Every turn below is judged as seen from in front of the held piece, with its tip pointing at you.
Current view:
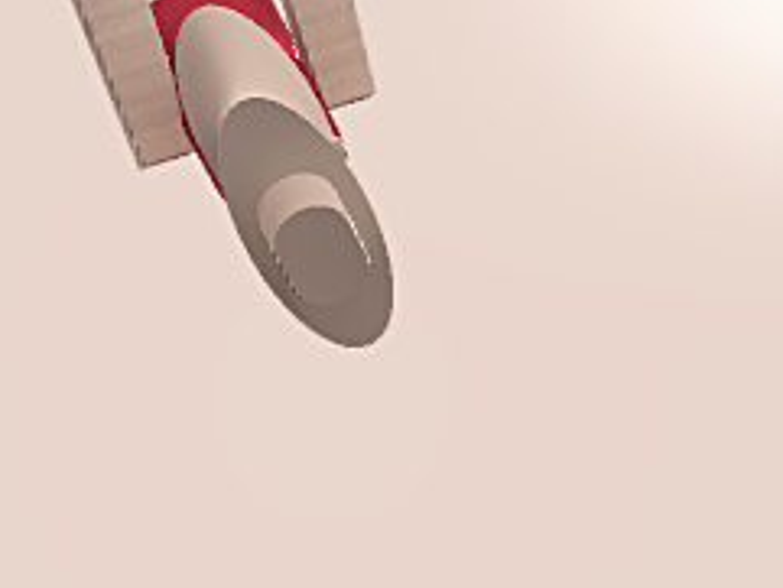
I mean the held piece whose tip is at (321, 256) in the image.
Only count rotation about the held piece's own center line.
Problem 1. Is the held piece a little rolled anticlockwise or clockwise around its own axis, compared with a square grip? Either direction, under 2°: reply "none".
anticlockwise
